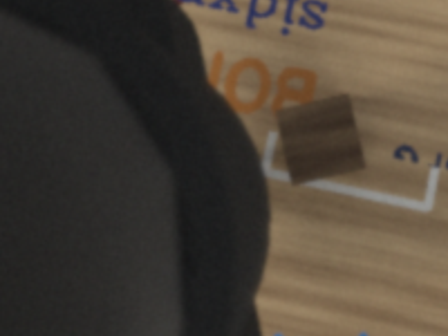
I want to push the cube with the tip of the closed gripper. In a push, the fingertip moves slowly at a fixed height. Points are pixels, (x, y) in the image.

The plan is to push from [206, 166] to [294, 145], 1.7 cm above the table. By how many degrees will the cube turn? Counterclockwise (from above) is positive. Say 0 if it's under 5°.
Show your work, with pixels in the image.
In the image, it goes mostly right.
The center of mass is at [320, 140].
The push's line passes through the center of mass.
Pushing right, through the center of mass, slides it with almost no turn.
Answer: 0
